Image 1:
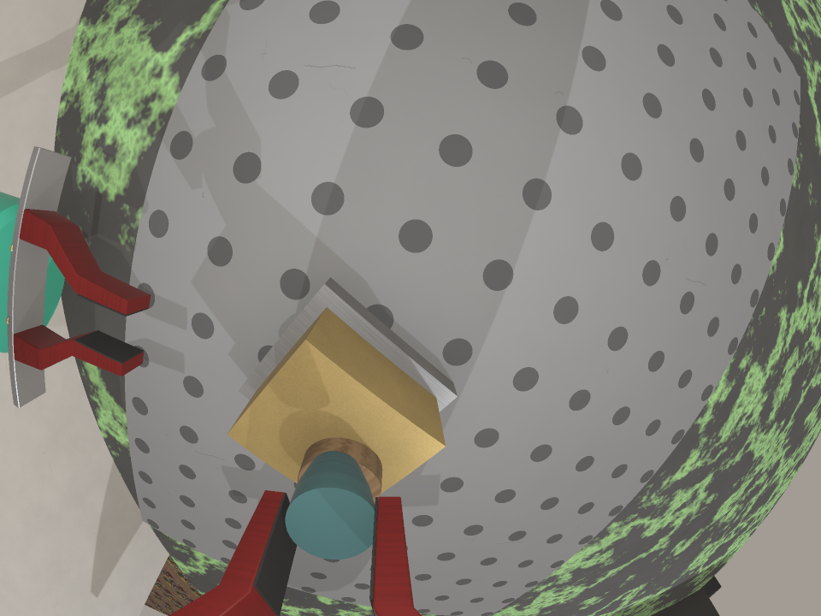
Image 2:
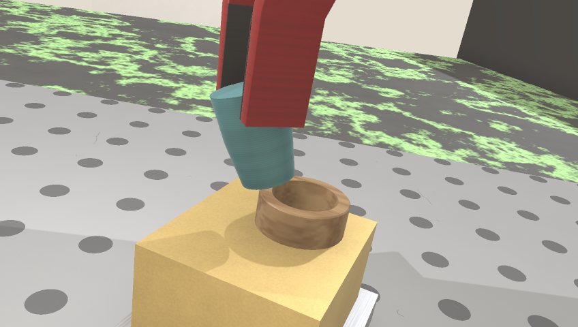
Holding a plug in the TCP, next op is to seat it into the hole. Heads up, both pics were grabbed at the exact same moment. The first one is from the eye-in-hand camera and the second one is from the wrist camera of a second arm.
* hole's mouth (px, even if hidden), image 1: (338, 488)
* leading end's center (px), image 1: (335, 474)
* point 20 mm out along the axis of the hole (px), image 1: (331, 532)
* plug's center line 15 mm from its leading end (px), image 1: (333, 497)
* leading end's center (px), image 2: (268, 177)
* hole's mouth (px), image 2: (305, 194)
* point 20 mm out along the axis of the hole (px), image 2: (316, 138)
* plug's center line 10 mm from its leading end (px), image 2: (261, 148)
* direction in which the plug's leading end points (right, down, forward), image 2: [0.20, 0.92, 0.35]
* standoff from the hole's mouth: 0.6 cm
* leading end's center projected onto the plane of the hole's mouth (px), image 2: (265, 193)
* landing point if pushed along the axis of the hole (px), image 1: (337, 462)

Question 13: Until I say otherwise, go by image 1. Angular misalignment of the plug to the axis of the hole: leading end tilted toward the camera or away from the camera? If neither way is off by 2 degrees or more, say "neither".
away

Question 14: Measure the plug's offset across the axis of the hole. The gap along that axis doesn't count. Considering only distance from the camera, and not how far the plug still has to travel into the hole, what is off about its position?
It is too close to the camera

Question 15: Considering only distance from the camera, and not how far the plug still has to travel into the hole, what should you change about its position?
Move it farther from the camera

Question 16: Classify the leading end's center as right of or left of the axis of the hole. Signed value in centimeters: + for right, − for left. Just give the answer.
-0.2

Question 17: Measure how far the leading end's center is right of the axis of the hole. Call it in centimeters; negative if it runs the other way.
-0.2

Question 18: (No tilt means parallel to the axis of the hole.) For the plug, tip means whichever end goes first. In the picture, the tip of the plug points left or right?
left

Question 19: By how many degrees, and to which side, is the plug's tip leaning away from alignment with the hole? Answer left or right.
3.5 degrees, left
